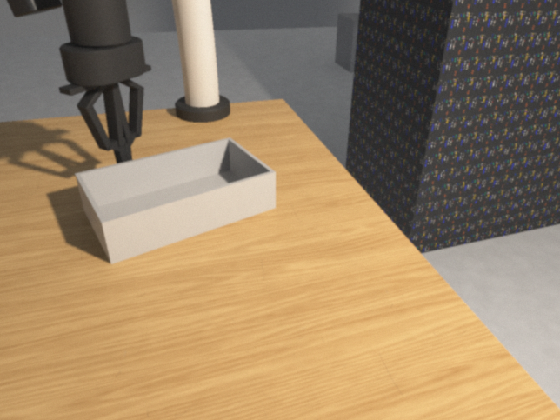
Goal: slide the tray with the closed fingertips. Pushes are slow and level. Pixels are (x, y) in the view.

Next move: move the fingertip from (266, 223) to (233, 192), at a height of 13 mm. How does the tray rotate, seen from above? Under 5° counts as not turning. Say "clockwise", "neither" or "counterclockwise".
counterclockwise
